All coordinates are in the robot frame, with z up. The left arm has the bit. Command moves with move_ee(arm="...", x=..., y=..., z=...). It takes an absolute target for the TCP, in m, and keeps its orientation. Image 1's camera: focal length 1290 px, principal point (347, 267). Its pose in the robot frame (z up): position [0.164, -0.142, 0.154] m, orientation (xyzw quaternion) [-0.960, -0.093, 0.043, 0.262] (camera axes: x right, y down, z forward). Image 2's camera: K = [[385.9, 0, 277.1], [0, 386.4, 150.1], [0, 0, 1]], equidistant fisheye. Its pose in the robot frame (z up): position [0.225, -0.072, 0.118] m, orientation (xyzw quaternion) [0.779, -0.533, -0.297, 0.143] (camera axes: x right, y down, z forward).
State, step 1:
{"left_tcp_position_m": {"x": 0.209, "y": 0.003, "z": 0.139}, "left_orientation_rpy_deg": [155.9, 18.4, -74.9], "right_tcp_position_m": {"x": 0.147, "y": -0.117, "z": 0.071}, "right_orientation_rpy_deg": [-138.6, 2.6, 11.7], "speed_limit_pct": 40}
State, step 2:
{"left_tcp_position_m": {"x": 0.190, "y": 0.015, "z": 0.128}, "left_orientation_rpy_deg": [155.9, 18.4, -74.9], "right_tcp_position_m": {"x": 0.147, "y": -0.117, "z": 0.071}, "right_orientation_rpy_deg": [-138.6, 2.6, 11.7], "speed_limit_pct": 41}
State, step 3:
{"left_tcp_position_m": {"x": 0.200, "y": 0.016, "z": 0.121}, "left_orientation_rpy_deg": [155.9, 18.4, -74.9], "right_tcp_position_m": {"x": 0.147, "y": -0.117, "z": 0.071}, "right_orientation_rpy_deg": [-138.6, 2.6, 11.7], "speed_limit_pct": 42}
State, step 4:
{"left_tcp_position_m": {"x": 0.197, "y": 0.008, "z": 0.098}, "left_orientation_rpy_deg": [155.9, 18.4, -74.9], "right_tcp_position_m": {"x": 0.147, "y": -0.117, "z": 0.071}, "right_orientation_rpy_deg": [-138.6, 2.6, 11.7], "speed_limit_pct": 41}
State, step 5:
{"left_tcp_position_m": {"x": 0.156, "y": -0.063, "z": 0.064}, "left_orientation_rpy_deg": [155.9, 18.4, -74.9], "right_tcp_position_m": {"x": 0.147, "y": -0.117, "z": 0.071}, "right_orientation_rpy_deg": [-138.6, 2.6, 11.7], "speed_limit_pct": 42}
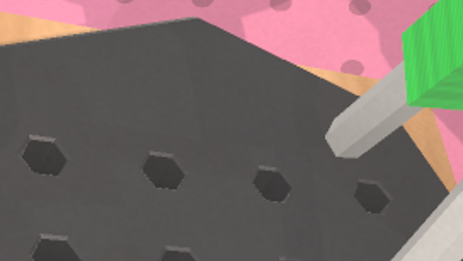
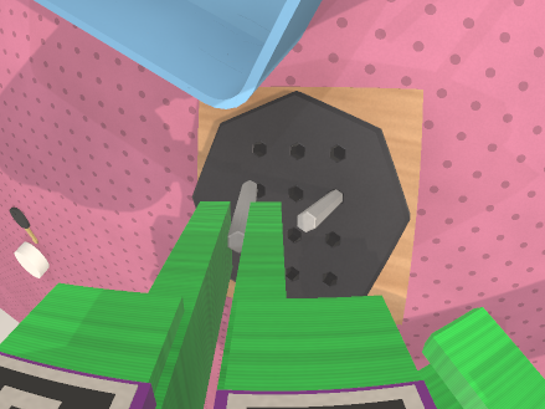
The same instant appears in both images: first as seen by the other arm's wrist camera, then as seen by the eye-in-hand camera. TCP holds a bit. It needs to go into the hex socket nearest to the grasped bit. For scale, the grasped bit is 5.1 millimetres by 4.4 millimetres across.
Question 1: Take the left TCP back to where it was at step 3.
move_ee(arm="left", x=0.200, y=0.016, z=0.121)
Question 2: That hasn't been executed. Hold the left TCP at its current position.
move_ee(arm="left", x=0.156, y=-0.063, z=0.064)
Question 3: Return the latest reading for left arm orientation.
[155.9, 18.4, -74.9]
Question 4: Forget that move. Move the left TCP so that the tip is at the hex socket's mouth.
move_ee(arm="left", x=0.147, y=-0.064, z=0.055)
